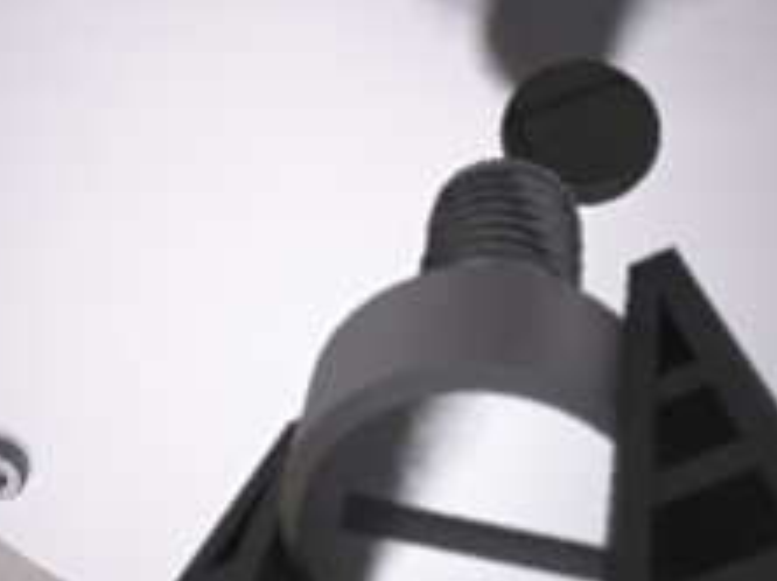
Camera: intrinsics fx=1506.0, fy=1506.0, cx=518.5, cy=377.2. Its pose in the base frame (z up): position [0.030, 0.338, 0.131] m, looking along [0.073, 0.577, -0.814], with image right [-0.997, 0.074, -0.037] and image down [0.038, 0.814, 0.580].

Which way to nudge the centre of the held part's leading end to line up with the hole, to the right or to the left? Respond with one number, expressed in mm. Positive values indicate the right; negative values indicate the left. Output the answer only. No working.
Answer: 5.6

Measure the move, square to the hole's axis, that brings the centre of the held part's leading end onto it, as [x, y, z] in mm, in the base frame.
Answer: [-5.7, -0.1, 0.0]

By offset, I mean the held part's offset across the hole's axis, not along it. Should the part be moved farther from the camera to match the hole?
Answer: No

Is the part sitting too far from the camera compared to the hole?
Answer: Yes

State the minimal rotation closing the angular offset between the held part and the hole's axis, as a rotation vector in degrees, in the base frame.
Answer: [0, 0, 0]

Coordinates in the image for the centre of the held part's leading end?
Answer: [505, 223]

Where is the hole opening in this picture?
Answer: [580, 135]

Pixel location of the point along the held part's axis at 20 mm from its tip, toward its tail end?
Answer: [491, 375]

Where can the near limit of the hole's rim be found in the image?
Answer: [585, 59]

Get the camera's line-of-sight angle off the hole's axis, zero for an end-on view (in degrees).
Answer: 26

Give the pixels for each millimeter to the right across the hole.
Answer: 12.0

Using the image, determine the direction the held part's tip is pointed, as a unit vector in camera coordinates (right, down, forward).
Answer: [0.04, -0.58, 0.81]

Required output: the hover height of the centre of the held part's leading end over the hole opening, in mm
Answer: 14.0

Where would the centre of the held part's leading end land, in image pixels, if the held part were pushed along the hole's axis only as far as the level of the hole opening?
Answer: [512, 140]
